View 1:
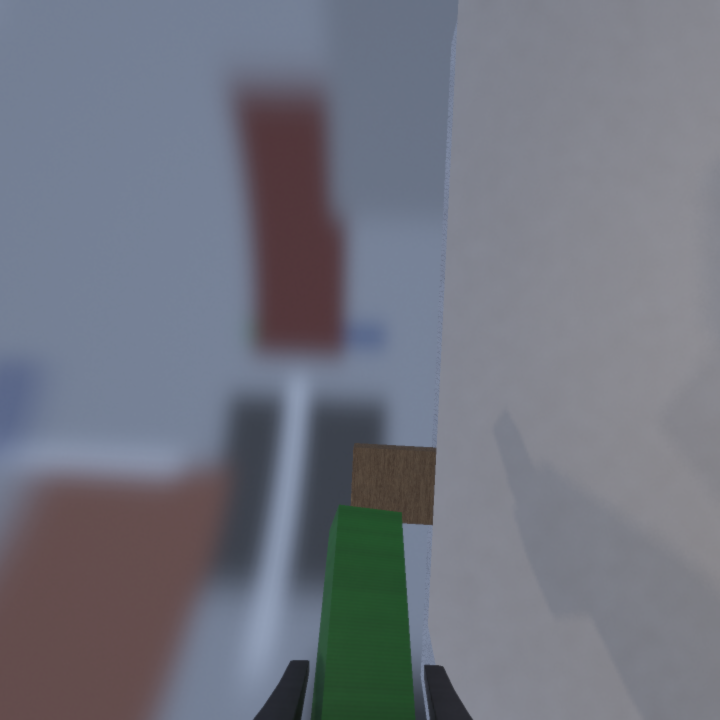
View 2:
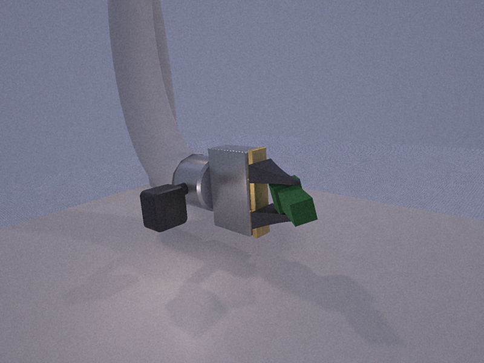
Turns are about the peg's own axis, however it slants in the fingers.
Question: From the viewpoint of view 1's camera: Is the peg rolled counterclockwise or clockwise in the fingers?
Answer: Clockwise
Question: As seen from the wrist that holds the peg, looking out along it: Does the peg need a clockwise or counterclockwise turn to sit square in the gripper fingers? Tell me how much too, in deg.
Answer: Counterclockwise, 13°
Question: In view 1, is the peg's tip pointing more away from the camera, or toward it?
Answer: Away
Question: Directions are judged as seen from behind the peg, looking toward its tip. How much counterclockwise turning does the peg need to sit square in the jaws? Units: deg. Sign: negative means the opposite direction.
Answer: 13
